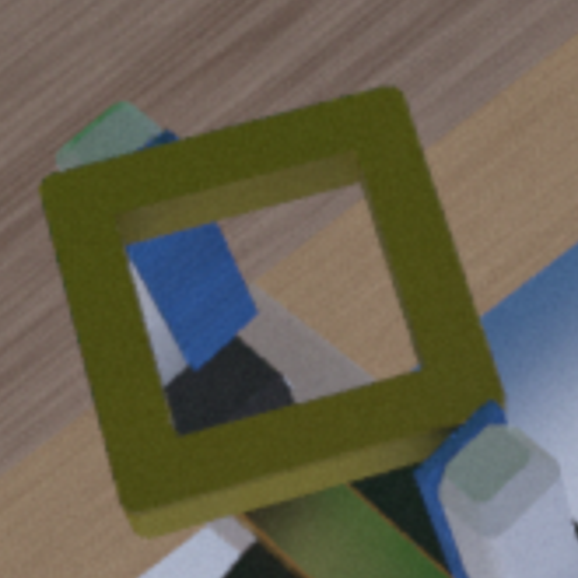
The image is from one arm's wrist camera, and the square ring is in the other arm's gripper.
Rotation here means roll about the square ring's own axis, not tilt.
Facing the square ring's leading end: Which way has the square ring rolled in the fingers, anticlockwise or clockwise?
Clockwise
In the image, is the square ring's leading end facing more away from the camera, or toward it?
Toward
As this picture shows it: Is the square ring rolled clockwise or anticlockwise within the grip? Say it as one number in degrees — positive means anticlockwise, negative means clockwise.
-28.0
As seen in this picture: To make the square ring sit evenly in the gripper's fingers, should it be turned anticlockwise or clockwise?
Anticlockwise
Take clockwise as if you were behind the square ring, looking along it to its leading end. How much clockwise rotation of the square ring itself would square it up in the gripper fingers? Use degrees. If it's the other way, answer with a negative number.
28.0
